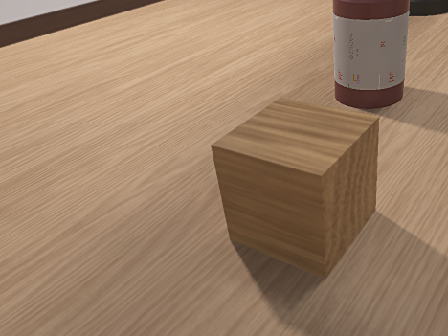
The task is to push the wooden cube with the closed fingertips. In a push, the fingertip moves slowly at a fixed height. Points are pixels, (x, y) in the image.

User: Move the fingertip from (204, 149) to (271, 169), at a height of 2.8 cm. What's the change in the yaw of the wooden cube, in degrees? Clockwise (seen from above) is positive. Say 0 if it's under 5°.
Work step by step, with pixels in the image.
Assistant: In the image, it goes mostly right.
The center of mass is at (301, 180).
The push's line passes through the center of mass.
Pushing right, through the center of mass, slides it with almost no turn.
Answer: 0
